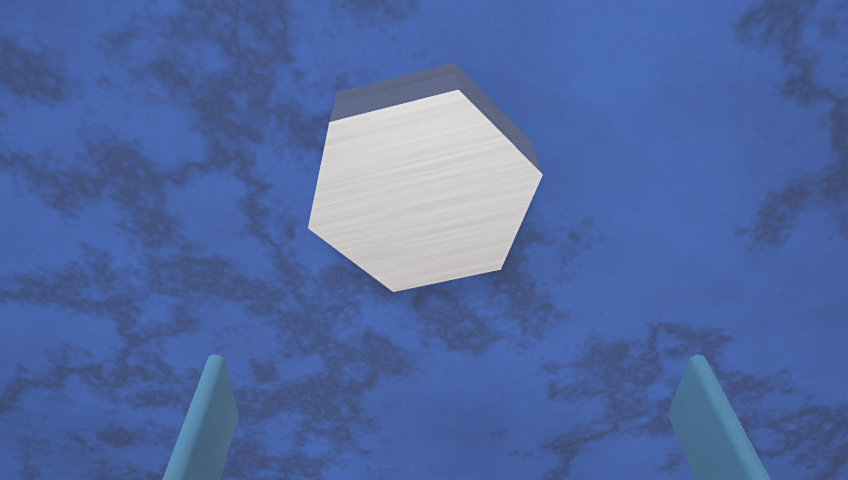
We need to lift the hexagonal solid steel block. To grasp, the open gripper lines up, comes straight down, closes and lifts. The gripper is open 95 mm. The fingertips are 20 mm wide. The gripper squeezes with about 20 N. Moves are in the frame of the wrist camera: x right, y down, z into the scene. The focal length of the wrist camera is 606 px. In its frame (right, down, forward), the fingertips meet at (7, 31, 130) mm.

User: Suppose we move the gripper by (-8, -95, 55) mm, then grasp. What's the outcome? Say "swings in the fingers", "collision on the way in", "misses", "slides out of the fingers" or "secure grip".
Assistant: misses

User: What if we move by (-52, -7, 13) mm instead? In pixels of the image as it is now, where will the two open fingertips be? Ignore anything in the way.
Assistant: (30, 340) and (436, 340)
